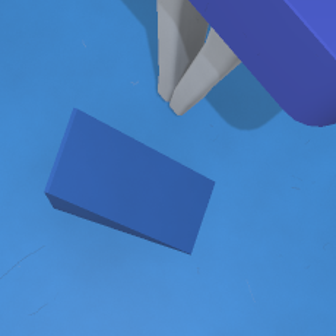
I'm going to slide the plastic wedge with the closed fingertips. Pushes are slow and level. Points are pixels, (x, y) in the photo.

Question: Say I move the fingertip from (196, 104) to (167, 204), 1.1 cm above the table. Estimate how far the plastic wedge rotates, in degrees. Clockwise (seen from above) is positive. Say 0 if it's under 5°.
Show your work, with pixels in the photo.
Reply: In the photo, it goes mostly down.
The center of mass is at (114, 182).
The push's line passes right of the center of mass.
Pushing down, right of the center of mass, turns it clockwise.
Answer: 39
